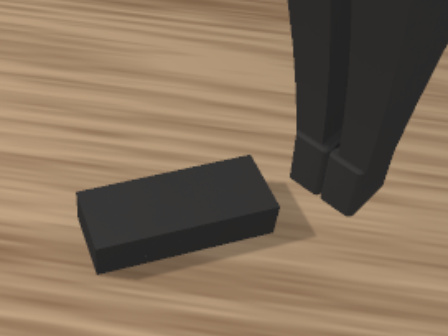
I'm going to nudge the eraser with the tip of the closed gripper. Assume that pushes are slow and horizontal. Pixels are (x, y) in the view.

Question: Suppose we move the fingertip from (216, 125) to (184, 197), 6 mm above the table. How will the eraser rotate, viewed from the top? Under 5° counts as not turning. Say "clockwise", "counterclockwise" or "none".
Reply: clockwise
